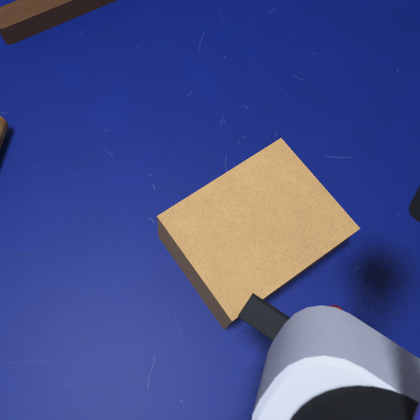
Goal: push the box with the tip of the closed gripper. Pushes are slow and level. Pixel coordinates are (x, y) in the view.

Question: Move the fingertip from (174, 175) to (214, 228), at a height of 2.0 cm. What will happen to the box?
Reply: It slides, and turns counterclockwise by about 25° (seen from above).
